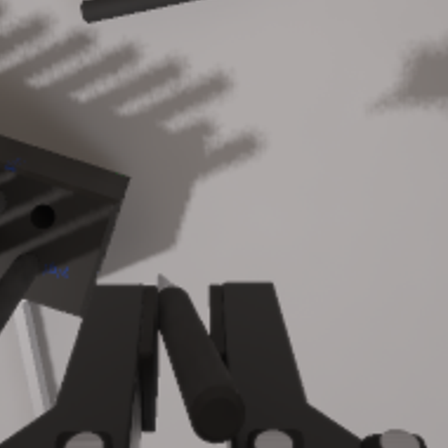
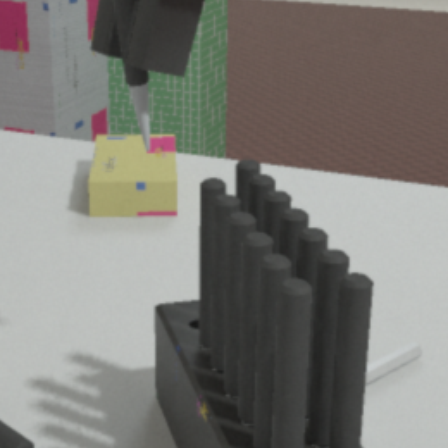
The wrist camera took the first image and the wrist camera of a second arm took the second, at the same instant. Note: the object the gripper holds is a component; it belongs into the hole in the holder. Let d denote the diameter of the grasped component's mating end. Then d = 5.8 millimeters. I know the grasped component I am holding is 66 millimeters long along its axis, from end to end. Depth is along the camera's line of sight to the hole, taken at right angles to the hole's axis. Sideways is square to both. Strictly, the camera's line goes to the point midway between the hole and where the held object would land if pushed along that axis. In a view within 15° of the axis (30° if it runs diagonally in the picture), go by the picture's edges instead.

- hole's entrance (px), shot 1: (42, 216)
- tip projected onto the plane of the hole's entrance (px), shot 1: (167, 223)
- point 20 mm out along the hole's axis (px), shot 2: (200, 259)
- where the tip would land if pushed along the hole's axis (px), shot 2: (150, 283)
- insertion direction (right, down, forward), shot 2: [0.00, 0.91, 0.41]
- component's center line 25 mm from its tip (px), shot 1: (175, 314)

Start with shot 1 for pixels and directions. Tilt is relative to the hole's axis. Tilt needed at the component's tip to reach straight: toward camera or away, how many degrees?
Toward, 7.0°

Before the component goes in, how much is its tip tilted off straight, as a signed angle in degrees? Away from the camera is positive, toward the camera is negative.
+7.0°
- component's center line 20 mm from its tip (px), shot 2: (137, 81)
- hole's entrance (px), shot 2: (200, 324)
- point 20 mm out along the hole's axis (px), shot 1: (26, 238)

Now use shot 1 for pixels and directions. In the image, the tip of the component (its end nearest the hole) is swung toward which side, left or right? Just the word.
left

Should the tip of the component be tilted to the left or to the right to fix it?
The tip should be tilted to the right.

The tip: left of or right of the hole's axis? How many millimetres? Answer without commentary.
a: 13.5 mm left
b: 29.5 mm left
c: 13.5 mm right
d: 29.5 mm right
d

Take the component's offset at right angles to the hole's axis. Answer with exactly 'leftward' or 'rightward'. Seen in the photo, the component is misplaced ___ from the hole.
rightward
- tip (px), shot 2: (148, 150)
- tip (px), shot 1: (160, 276)

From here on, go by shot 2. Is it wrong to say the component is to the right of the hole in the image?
Yes

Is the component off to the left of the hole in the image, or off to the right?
It's off to the left.
